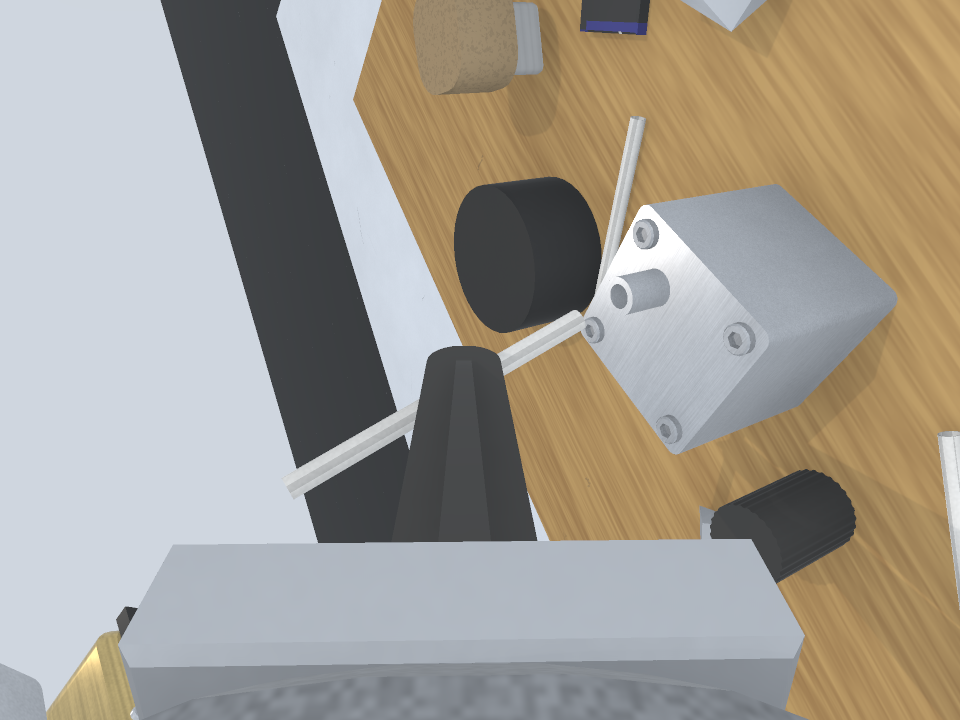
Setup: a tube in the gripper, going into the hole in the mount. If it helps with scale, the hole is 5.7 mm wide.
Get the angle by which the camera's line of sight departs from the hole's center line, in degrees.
49°

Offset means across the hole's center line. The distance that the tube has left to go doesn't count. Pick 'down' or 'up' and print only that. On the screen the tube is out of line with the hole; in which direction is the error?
down

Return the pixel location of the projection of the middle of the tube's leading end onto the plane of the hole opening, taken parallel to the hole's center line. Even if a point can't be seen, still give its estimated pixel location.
[617, 309]

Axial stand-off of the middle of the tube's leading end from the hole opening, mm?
11 mm

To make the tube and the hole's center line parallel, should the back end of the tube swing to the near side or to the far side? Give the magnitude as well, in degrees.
Near side, 10°

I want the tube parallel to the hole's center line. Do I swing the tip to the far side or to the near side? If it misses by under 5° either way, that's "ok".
Far side

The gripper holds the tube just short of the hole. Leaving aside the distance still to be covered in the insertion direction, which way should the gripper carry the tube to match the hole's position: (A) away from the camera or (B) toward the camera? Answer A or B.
B

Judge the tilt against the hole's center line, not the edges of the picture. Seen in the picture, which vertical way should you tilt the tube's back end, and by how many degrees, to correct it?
Up, 15°

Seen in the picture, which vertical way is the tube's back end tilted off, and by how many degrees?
Down, 15°

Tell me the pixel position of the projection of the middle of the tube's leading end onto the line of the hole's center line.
[580, 305]

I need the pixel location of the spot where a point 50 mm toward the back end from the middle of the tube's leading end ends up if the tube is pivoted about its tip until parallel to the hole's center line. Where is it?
[369, 371]

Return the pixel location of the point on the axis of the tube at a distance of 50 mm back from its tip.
[381, 434]
